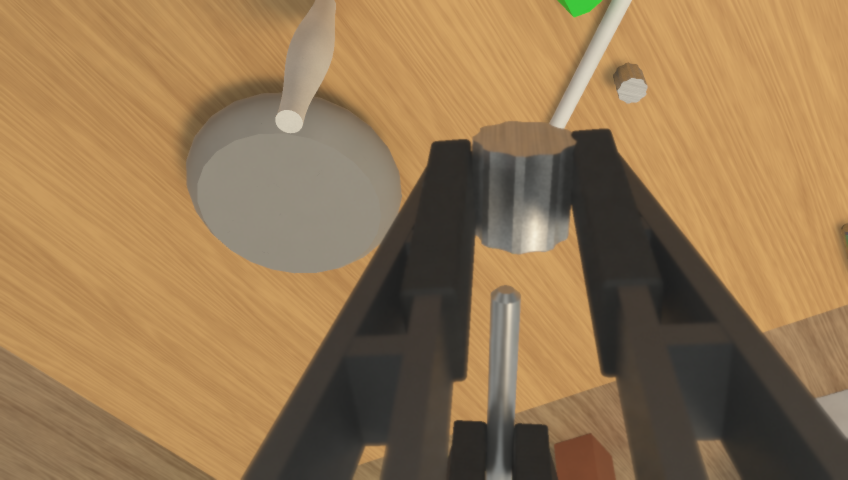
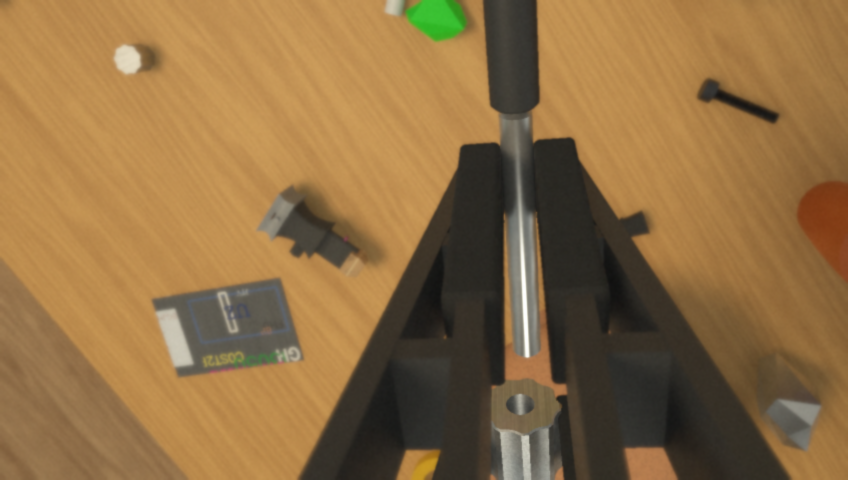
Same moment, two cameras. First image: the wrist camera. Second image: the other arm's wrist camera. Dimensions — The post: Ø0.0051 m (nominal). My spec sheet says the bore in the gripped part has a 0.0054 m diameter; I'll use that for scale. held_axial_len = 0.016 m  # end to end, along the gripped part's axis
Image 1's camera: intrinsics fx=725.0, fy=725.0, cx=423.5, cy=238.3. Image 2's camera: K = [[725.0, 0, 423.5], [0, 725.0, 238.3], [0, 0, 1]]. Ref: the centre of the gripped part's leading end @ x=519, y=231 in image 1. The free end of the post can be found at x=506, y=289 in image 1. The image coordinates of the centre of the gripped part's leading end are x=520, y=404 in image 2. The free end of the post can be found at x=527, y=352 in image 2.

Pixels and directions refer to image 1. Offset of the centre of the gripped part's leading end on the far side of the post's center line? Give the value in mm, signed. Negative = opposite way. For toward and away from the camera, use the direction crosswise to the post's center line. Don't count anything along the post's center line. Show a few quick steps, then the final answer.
Image 1: leading end at x=519, y=231, post at x=506, y=289
Image 2: leading end at x=520, y=404, post at x=527, y=352
Let g be the gap along the axis, d the offset away from image 1's camera, and s the offset to the right in image 1
s ≈ 1.8 mm
In image 1 it looks 9.2 mm out along the axis: 0.85 g + 0.53 d = 9.2
In image 2 it looks 9.6 mm out along the axis: 0.76 g - 0.65 d + 0.02 s = 9.6
Solving: g = 11.6 mm, d = -1.2 mm
So: -1.2
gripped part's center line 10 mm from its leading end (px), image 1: x=522, y=173
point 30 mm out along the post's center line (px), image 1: x=512, y=116
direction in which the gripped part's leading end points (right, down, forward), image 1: [0.02, 0.88, 0.47]
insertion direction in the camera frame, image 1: [0.02, 0.88, 0.47]
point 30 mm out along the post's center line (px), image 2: x=532, y=465
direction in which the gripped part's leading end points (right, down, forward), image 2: [-0.11, -0.85, -0.52]
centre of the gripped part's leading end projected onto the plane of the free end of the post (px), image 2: x=517, y=357
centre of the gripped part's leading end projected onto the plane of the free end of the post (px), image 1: x=516, y=294
